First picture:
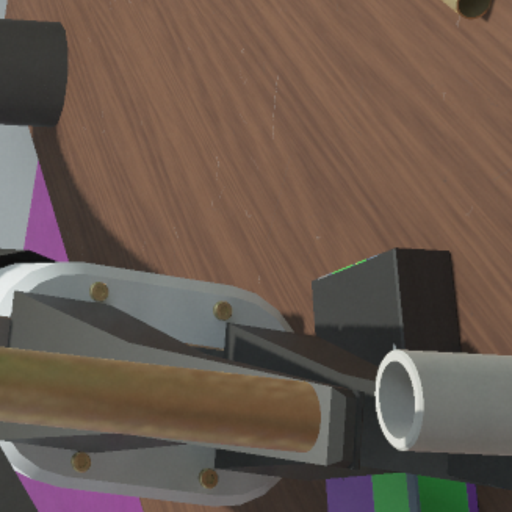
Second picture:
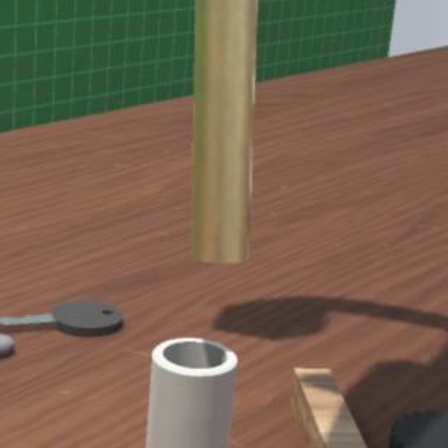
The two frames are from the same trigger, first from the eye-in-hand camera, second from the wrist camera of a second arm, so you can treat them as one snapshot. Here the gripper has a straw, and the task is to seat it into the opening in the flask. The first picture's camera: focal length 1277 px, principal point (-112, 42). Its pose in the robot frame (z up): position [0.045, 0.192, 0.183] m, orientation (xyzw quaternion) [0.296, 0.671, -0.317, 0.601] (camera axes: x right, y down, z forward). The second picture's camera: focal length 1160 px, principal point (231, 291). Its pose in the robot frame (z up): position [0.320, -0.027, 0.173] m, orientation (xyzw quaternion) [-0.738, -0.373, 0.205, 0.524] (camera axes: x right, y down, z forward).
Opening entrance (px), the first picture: (396, 399)
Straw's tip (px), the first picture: (303, 416)
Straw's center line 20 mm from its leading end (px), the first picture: (166, 401)
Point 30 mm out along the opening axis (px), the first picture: (190, 389)
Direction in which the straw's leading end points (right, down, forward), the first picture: [0.97, 0.15, 0.16]
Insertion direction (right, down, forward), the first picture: [0.99, 0.07, 0.08]
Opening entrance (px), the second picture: (195, 354)
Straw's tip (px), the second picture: (220, 256)
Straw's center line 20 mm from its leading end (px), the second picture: (223, 132)
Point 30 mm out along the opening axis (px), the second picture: (210, 177)
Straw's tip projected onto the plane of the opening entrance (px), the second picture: (212, 344)
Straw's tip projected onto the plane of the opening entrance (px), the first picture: (413, 422)
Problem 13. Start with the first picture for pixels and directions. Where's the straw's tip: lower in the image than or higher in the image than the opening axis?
Lower
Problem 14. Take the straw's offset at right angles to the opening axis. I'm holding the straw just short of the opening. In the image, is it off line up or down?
down
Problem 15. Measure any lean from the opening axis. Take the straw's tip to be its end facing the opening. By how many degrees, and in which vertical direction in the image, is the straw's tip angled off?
3° down
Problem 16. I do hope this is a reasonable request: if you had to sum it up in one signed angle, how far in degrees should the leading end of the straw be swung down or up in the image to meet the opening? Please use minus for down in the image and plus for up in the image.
+3°
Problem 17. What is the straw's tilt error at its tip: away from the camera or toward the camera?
The tip is off by 6° away from the camera.
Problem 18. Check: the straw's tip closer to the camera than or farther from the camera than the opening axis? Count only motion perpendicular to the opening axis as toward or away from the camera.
Closer
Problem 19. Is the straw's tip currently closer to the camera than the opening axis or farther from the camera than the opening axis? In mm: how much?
4.5 mm closer
